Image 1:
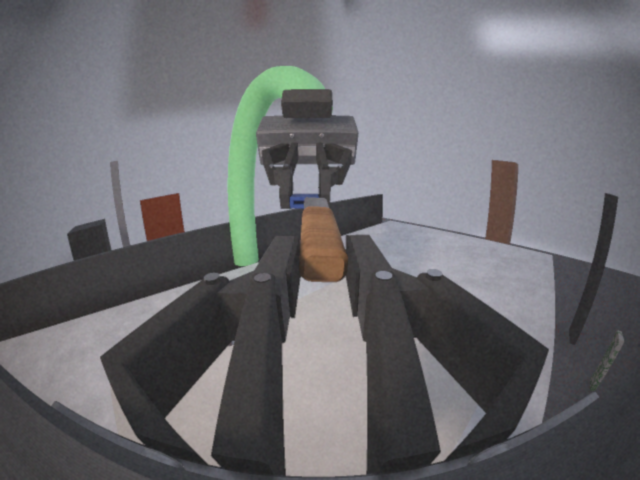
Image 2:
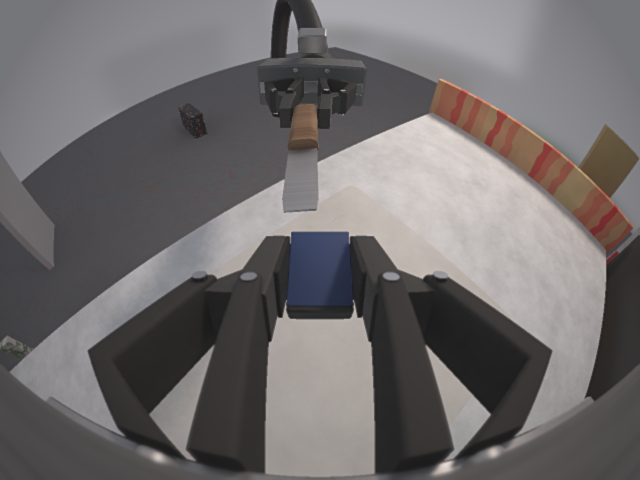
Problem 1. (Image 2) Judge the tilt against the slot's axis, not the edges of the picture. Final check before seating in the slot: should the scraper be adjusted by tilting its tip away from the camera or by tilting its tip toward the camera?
It should be adjusted by tilting its tip 6° away from the camera.
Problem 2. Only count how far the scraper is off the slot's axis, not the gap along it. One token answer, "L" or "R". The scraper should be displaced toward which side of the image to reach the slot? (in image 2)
R
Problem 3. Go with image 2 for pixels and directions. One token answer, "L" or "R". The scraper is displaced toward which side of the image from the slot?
L
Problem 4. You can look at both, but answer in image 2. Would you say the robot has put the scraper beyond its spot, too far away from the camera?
No
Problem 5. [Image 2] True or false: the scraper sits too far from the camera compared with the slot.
False
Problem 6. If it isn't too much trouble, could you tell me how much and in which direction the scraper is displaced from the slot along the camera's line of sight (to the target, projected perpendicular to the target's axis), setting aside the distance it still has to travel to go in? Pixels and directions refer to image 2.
4.8 mm toward the camera
